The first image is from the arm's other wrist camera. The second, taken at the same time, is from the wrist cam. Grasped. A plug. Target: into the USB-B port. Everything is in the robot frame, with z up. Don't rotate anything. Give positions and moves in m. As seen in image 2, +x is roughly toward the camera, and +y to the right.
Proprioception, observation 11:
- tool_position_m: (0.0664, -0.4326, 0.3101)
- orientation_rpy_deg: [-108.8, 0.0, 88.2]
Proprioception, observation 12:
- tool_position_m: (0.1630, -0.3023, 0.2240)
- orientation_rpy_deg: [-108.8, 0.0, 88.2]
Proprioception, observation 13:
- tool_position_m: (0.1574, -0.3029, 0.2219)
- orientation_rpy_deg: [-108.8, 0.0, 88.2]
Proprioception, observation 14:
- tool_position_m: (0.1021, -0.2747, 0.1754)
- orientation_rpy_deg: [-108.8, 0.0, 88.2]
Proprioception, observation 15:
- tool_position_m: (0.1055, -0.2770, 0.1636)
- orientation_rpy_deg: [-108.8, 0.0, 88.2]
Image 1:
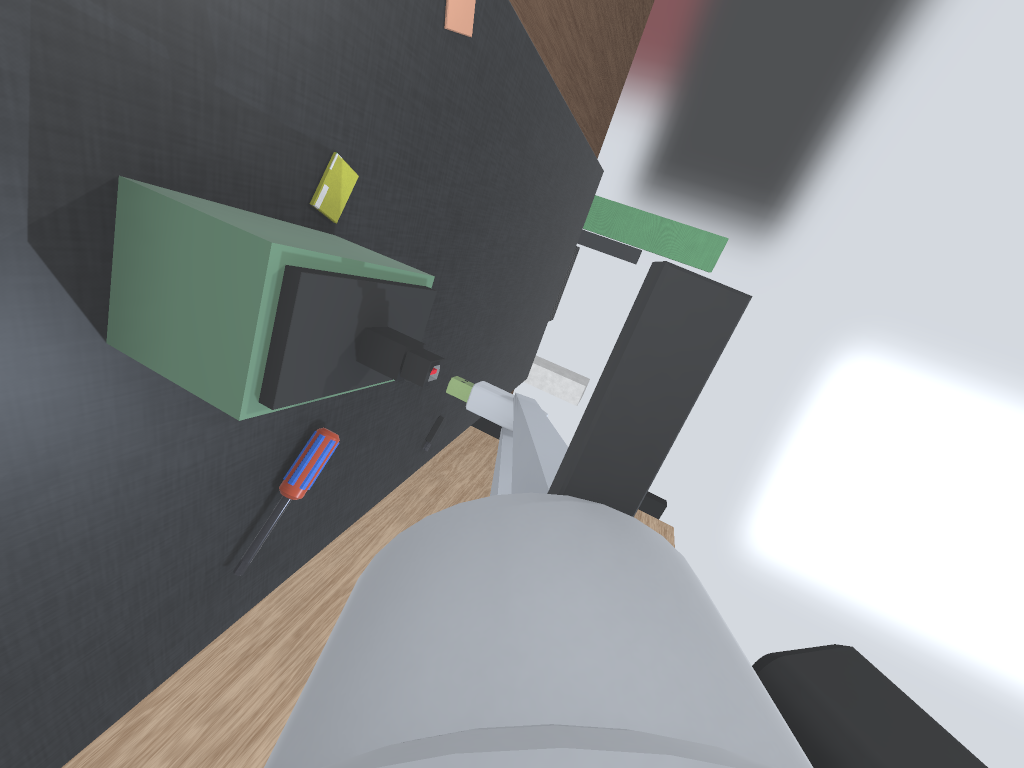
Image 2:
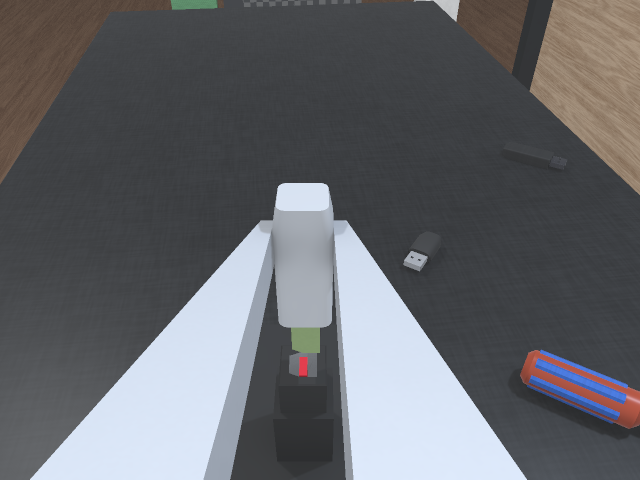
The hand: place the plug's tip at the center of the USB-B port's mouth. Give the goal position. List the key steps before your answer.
Now at (0.1055, -0.2770, 0.1636)
Move by (-0.0002, -0.0010, -0.0098)
x: 0.1055 - 0.0002 = 0.1053
y: -0.2770 - 0.0010 = -0.2780
z: 0.1636 - 0.0098 = 0.1538
=> (0.1053, -0.2780, 0.1538)

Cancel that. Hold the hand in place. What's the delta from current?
(0.0000, 0.0000, 0.0000)

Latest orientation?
[-108.8, 0.0, 88.2]

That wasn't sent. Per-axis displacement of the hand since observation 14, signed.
(0.0034, -0.0023, -0.0118)
